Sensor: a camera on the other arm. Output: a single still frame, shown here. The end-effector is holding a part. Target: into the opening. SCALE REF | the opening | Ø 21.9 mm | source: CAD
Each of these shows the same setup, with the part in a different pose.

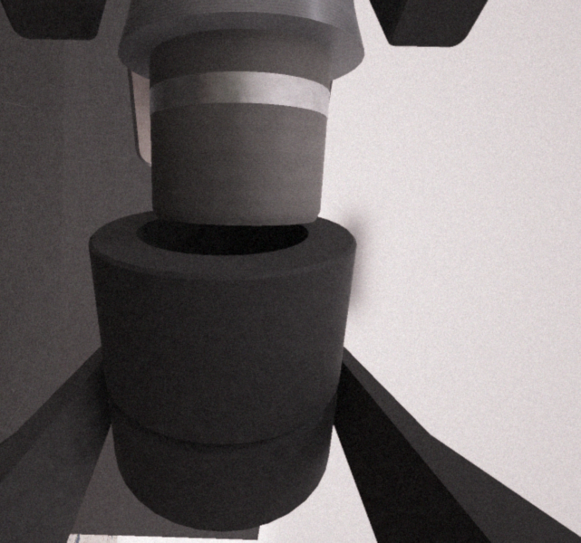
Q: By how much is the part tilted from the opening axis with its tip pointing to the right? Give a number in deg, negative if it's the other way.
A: -1
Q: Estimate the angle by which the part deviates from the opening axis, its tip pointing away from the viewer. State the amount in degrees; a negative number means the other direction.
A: -8
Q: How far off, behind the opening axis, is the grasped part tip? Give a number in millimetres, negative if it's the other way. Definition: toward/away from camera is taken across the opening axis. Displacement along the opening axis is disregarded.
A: 1

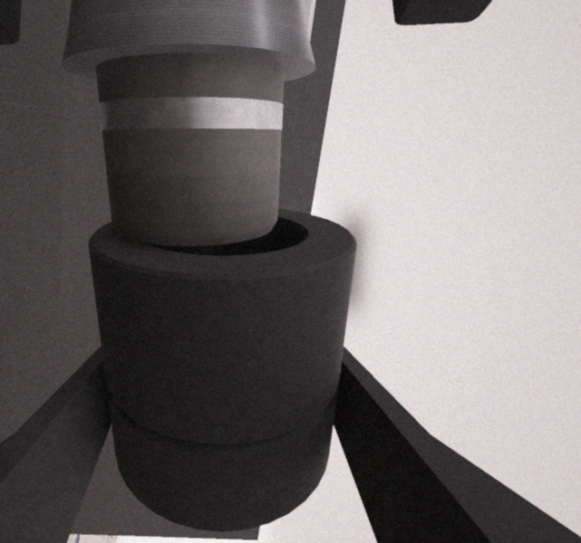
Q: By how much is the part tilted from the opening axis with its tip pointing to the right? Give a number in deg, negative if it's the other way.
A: 0
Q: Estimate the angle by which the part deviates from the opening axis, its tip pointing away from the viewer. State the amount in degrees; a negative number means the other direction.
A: -1
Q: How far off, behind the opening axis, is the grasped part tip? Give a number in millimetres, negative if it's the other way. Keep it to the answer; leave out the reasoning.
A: 1

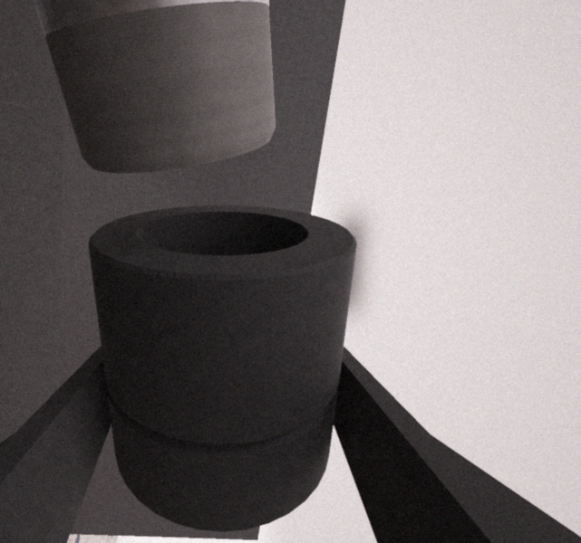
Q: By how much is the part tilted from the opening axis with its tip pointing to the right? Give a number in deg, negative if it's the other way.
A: 8
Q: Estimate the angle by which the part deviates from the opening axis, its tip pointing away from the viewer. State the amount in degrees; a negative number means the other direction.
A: 8
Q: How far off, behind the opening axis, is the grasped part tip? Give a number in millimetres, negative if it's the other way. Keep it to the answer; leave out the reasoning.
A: -3
